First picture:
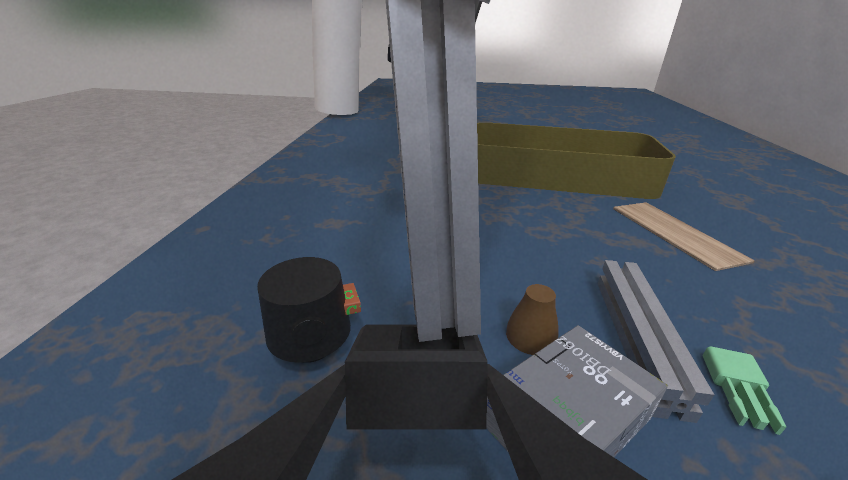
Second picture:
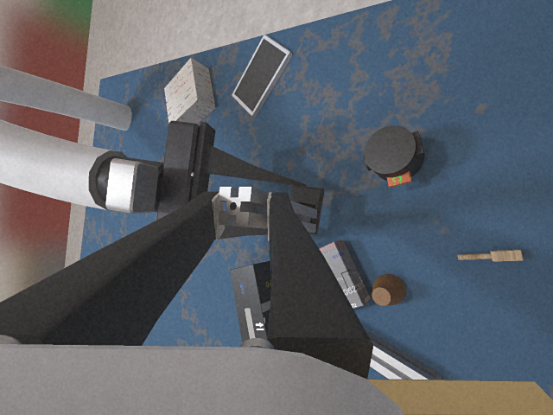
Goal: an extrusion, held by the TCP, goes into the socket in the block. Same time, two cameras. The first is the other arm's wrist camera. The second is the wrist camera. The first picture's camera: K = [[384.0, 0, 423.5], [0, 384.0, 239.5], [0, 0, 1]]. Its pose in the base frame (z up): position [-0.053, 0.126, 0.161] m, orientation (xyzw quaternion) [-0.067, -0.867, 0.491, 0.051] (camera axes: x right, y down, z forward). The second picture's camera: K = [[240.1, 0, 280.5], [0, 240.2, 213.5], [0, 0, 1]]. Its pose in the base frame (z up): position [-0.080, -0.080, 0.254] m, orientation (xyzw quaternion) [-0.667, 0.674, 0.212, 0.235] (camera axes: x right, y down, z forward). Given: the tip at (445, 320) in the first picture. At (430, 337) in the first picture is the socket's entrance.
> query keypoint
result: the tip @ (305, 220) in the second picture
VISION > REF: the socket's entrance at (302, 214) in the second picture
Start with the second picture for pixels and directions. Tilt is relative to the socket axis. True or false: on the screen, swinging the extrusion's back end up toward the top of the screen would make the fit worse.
True

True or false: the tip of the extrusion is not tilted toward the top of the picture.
True

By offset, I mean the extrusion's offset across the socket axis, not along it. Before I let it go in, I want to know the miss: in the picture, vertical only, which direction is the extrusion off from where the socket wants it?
Down

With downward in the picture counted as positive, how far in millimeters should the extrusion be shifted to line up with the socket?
-5.6 mm

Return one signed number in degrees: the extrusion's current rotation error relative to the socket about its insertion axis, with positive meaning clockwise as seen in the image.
-6

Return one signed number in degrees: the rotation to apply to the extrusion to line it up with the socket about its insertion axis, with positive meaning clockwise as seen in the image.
6

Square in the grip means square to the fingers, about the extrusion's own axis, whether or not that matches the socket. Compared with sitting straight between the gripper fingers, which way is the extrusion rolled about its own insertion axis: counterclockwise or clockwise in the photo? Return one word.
clockwise

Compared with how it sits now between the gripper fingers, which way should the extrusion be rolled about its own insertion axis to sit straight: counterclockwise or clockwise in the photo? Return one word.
counterclockwise

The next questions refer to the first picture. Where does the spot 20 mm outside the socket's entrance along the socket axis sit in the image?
(431, 278)

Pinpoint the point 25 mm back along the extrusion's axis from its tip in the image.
(441, 253)

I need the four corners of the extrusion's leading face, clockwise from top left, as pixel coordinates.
(413, 308), (467, 302), (481, 334), (419, 341)

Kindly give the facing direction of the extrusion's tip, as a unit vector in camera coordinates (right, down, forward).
[0.07, 0.93, 0.36]

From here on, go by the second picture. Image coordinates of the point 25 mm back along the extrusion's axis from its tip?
(294, 218)

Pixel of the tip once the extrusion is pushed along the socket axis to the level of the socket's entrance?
(306, 220)

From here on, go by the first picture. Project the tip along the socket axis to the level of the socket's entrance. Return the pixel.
(445, 332)

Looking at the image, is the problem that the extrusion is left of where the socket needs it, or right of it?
It's right of it.
